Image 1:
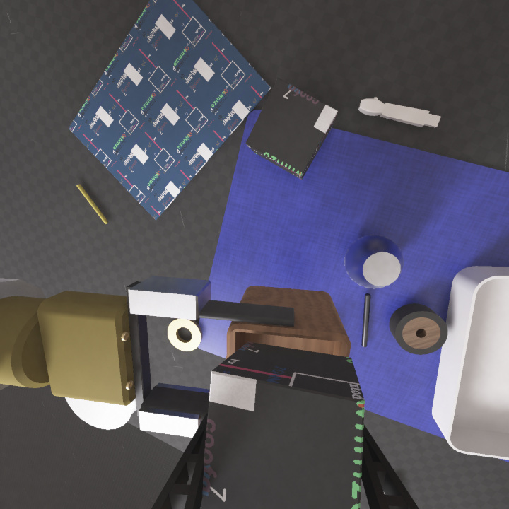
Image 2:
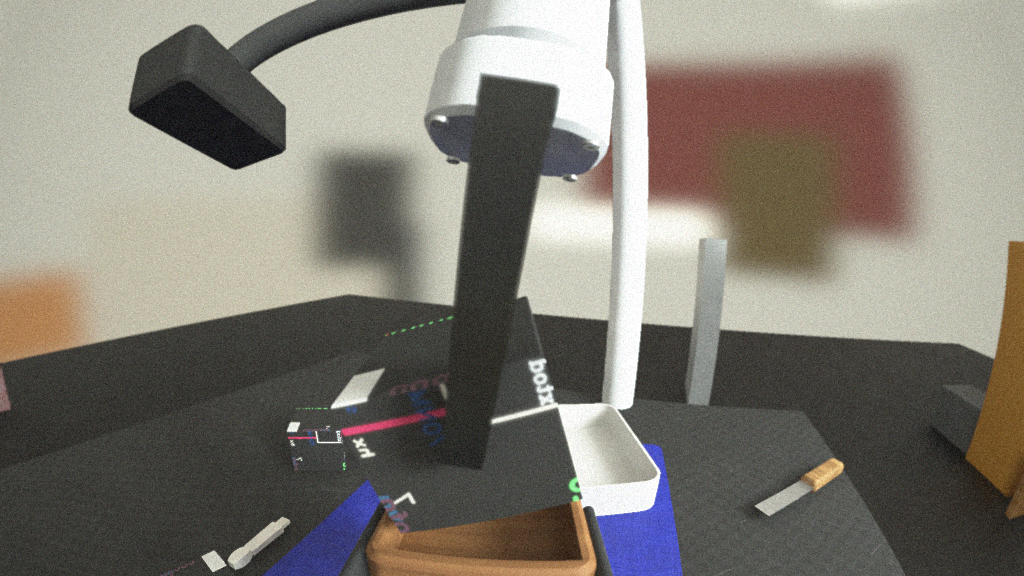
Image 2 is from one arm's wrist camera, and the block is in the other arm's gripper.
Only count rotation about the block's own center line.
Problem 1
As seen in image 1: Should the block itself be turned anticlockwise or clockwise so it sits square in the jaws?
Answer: anticlockwise
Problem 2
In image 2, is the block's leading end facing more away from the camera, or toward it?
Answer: away
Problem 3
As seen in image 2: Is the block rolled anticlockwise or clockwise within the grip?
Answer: clockwise
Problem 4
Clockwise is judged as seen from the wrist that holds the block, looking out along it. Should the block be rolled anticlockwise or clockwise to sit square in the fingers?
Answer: anticlockwise
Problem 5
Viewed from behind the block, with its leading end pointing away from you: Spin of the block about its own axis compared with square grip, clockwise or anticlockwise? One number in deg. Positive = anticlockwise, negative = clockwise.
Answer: -4
